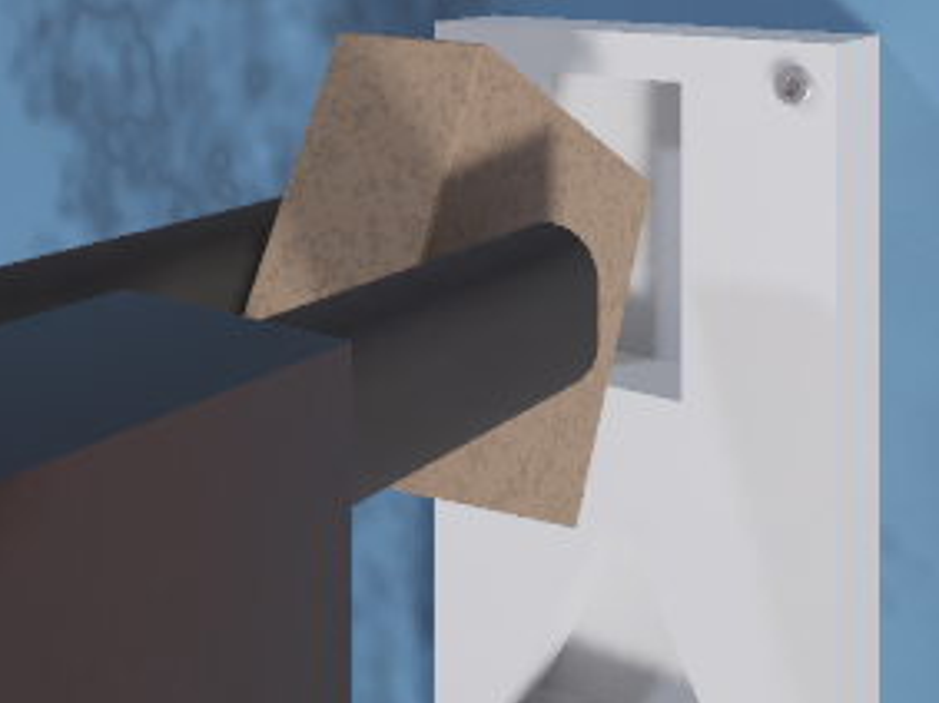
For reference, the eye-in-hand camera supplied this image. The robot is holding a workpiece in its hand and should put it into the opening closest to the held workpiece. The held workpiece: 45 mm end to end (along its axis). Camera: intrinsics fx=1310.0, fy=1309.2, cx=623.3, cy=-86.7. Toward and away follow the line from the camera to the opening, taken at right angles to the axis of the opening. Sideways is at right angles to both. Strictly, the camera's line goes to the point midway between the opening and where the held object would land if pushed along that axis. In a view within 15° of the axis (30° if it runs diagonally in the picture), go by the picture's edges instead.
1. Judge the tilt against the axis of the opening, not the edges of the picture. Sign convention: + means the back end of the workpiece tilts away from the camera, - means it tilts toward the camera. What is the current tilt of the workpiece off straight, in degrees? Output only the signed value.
-19.1

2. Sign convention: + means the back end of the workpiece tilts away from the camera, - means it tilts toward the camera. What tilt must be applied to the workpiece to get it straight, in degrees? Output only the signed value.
+19.1

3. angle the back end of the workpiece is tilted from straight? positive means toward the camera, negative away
+19.1°

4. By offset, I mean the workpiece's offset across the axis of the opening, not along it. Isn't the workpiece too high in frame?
No

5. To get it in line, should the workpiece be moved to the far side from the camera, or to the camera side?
To the far side from the camera, 3.0 mm.

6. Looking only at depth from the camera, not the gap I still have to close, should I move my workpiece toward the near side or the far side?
Toward the far side.

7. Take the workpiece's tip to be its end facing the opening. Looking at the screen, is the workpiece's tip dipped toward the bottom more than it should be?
Yes
